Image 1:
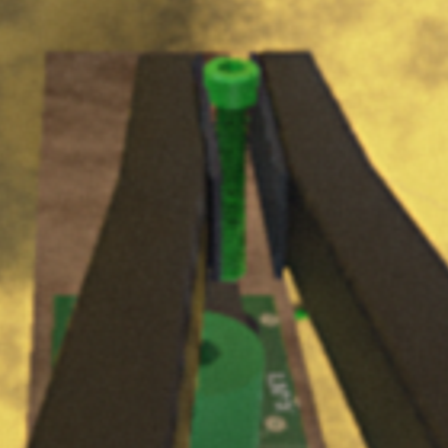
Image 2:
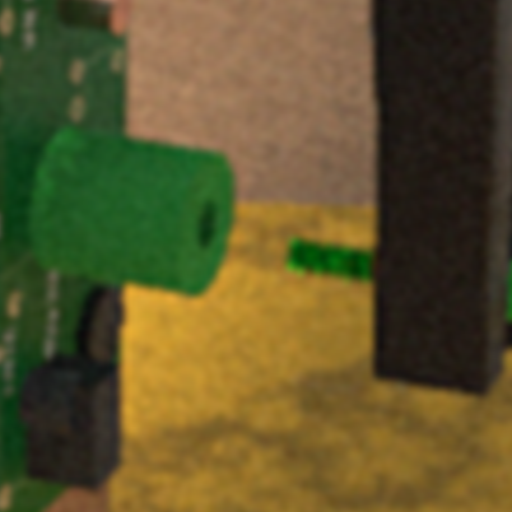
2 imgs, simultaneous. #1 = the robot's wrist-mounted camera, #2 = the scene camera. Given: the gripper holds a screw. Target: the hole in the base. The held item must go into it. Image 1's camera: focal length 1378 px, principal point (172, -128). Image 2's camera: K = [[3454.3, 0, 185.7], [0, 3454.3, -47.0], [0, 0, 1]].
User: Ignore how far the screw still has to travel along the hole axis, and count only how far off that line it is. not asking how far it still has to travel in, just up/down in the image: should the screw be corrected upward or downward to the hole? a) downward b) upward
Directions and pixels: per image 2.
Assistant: b

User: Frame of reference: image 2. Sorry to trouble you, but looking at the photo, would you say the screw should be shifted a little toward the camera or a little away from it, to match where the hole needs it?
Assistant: away

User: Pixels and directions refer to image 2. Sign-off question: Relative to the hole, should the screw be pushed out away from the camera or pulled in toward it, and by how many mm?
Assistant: Out away from the camera, 2 mm

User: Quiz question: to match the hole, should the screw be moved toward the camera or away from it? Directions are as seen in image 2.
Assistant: Away from it
